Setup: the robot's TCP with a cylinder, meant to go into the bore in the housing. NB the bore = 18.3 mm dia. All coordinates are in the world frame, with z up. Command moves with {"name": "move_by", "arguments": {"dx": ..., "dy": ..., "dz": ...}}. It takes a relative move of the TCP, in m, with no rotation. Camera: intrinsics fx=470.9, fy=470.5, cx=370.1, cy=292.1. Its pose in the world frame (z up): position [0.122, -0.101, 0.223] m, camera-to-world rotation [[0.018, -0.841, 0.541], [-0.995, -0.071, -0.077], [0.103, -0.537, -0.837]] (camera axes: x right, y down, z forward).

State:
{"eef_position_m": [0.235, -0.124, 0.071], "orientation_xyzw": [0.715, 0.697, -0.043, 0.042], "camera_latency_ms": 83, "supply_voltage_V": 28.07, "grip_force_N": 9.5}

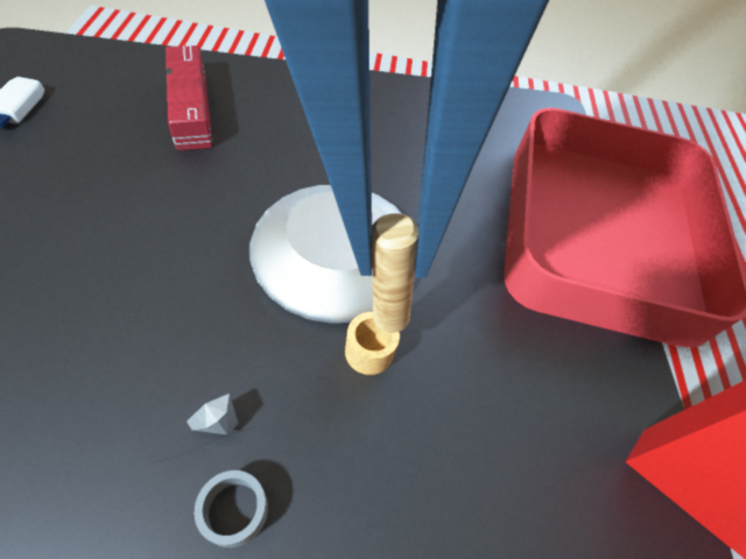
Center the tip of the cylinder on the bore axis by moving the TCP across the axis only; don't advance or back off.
{"name": "move_by", "arguments": {"dx": -0.005, "dy": 0.008, "dz": 0.000}}

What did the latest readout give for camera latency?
83 ms
